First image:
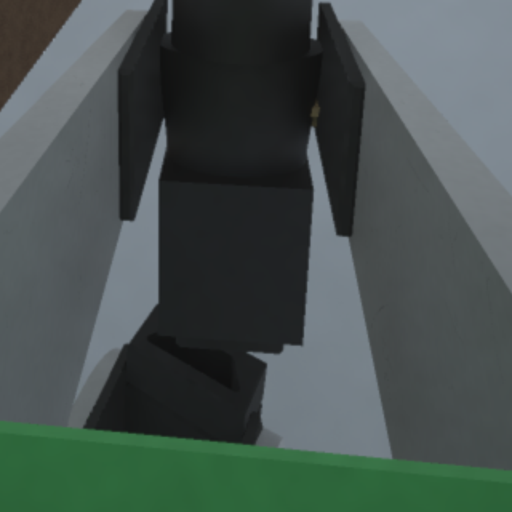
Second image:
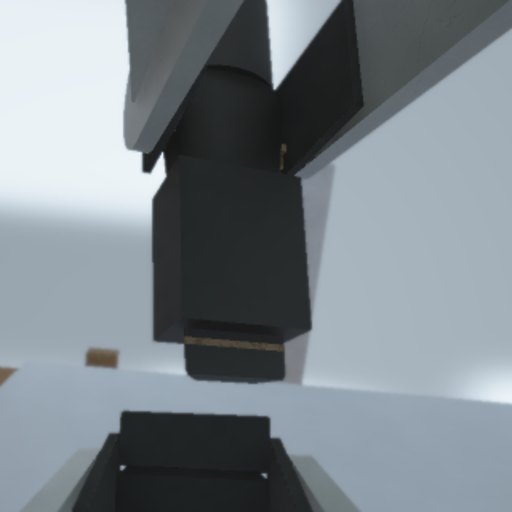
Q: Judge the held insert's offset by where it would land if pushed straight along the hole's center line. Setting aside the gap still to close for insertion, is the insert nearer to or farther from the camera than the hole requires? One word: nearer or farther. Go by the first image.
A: nearer

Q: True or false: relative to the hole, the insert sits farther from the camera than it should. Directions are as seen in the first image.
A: False

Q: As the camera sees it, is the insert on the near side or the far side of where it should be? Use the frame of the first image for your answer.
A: the near side

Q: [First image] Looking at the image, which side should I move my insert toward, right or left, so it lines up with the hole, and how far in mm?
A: Left, 5.6 mm

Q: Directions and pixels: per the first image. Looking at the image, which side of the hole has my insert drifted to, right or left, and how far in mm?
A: Right, 5.6 mm

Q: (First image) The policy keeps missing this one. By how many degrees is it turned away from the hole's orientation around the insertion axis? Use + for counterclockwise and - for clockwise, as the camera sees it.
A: 24°

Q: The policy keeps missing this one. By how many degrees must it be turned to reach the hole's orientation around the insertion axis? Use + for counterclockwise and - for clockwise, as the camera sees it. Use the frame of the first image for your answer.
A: -24°

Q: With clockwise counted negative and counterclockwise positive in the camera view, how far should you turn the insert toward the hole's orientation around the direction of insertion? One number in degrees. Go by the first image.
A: -24°

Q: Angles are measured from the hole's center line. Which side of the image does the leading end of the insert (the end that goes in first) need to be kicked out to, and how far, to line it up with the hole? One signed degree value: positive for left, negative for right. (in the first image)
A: 3°
